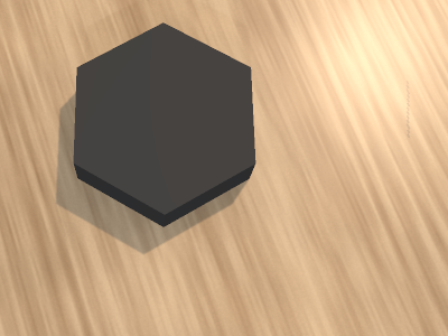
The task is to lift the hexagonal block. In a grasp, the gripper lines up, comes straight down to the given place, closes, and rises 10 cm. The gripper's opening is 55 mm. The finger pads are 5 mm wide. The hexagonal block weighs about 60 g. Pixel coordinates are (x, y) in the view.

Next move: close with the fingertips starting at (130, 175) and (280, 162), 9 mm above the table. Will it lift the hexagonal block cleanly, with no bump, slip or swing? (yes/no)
no
